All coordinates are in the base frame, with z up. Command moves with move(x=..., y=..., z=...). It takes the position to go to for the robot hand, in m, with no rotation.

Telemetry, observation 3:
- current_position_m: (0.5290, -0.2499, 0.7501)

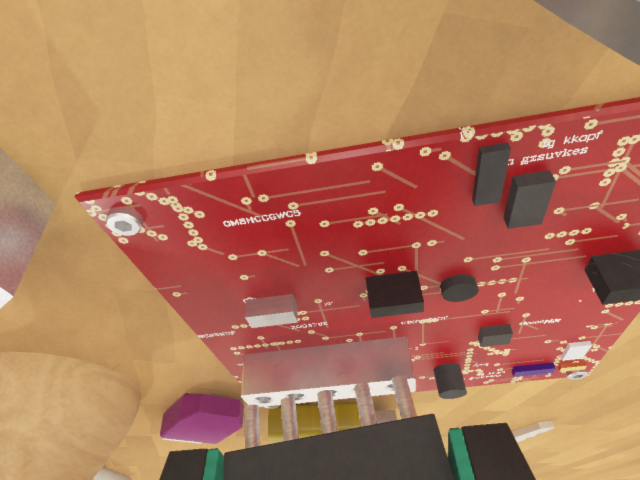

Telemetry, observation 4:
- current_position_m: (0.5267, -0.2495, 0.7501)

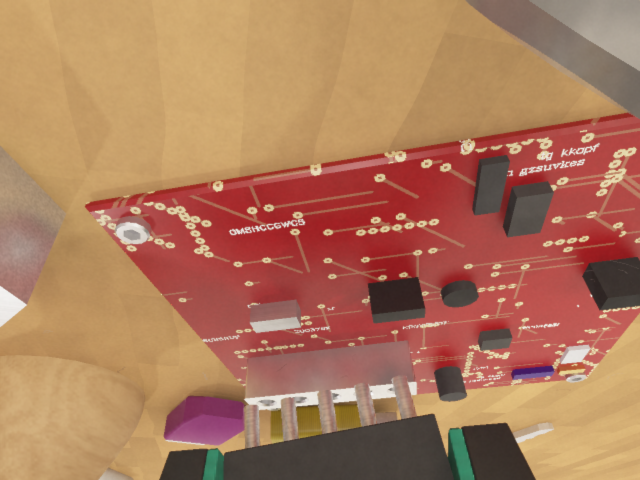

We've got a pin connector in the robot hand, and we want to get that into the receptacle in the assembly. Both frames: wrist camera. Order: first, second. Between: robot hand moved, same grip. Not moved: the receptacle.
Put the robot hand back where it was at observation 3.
move(x=0.5290, y=-0.2499, z=0.7501)
